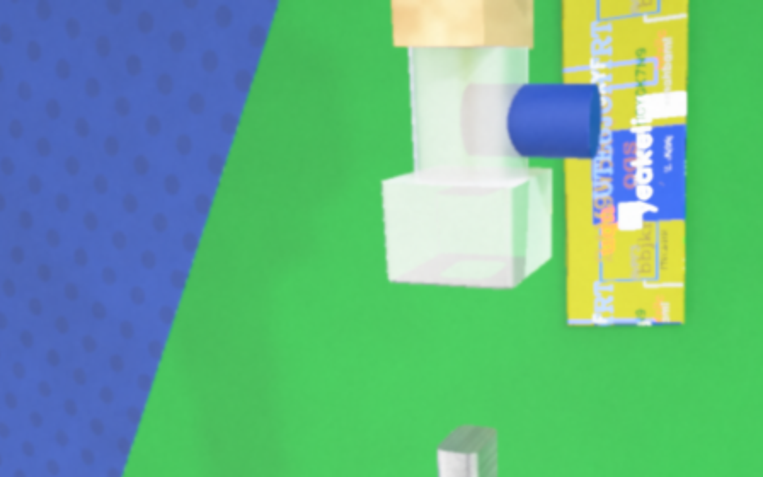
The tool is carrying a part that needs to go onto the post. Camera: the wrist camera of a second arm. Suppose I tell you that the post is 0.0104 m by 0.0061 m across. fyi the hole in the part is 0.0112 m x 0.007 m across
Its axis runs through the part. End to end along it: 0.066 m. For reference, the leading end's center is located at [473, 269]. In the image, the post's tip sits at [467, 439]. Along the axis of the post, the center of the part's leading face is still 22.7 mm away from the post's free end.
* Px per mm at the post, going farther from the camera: 2.7
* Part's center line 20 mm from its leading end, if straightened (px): [470, 105]
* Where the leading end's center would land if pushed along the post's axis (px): [477, 428]
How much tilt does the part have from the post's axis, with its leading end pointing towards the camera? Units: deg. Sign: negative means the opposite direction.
0
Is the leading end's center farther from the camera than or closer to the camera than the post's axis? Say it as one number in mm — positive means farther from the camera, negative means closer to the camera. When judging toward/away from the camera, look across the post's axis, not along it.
4.2
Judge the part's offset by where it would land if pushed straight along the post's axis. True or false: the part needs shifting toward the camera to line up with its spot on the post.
True
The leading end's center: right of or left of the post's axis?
Right
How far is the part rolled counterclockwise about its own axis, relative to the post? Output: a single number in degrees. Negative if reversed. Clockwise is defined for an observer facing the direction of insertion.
2
